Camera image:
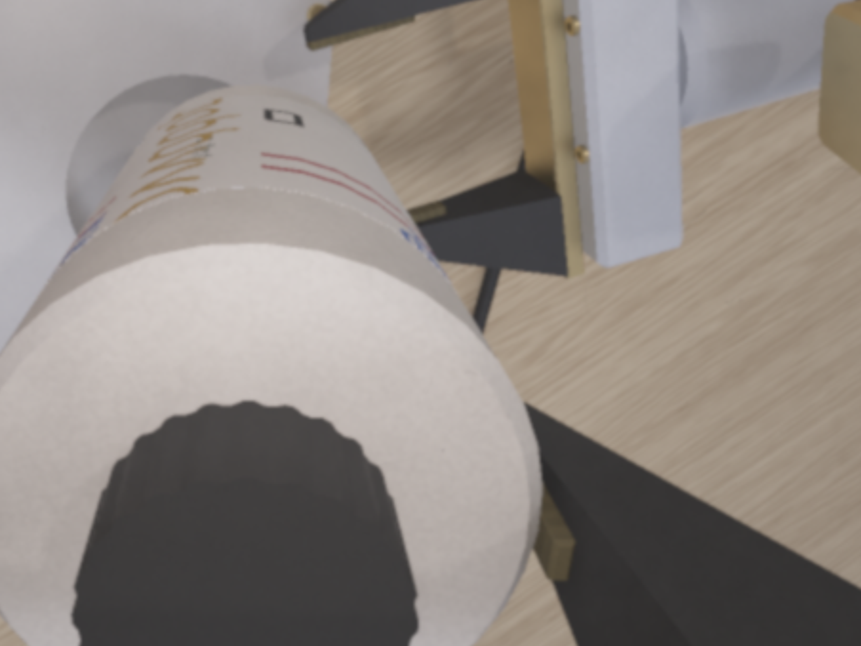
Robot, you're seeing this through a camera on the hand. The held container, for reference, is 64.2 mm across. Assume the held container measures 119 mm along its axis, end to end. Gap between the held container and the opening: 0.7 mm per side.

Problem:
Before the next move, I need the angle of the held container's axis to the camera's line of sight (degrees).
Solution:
18

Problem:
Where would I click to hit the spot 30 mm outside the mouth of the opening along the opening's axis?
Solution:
(205, 222)

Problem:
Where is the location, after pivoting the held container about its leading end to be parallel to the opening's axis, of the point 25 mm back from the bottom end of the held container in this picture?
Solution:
(284, 252)

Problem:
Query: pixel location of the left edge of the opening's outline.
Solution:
(65, 198)

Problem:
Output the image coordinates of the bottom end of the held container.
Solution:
(251, 216)

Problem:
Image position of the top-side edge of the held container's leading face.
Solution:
(252, 92)

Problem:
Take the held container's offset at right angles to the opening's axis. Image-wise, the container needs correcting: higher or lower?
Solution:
Lower

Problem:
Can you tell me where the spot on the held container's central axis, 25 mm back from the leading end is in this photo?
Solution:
(251, 253)

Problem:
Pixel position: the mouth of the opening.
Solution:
(182, 189)
